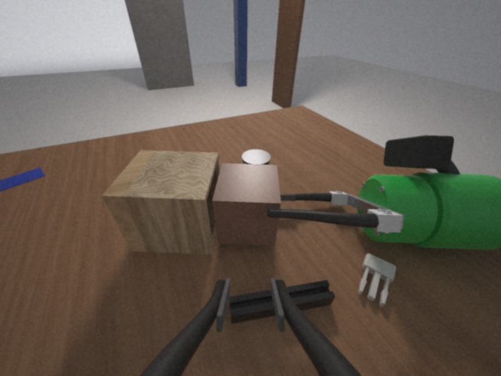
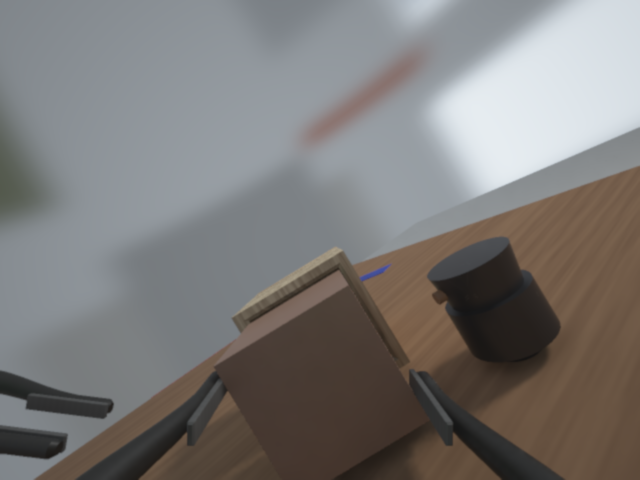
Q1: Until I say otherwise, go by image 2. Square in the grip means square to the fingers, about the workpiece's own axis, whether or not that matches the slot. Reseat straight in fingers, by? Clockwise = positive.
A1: +31.2°
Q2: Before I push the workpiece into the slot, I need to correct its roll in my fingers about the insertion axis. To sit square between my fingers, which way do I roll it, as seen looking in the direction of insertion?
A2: Clockwise
